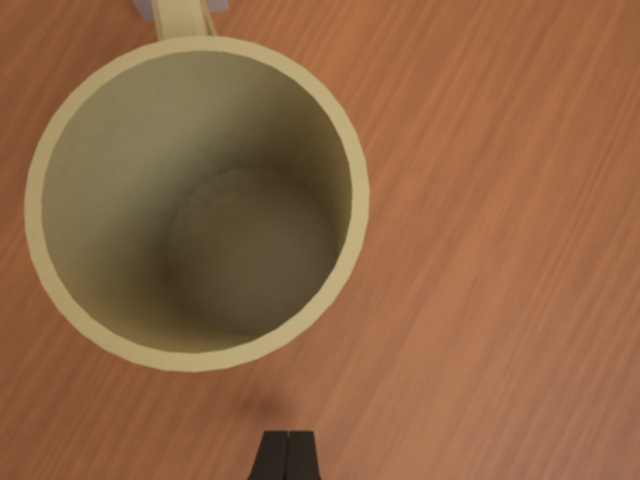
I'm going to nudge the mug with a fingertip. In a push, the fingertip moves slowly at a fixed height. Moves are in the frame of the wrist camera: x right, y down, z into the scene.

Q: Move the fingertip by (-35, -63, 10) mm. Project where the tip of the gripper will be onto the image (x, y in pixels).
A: (192, 254)

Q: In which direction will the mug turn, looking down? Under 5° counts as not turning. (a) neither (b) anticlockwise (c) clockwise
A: c
